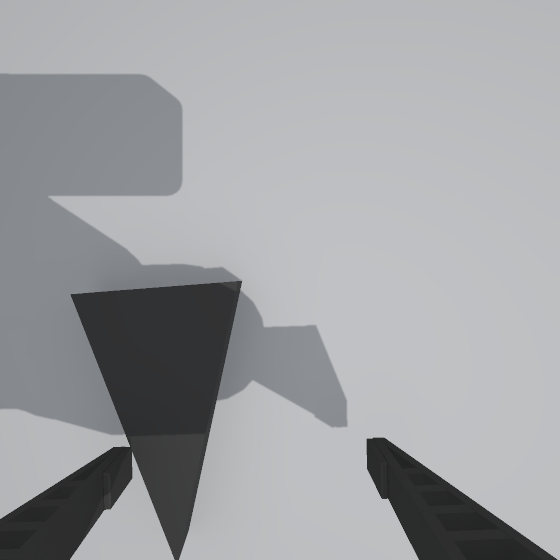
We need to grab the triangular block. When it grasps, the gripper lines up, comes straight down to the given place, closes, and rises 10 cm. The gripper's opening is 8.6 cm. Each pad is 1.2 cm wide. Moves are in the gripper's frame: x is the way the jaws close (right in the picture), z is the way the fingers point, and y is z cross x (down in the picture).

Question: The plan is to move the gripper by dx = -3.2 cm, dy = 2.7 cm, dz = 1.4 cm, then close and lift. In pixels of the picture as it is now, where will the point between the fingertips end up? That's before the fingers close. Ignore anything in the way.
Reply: [173, 509]

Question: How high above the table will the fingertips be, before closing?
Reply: 1.0 cm

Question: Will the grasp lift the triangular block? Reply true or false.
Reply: true

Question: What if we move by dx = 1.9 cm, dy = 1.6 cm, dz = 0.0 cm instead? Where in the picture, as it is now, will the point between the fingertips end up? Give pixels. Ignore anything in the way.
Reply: [303, 497]

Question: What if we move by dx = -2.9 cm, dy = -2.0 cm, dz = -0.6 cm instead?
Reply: [165, 411]
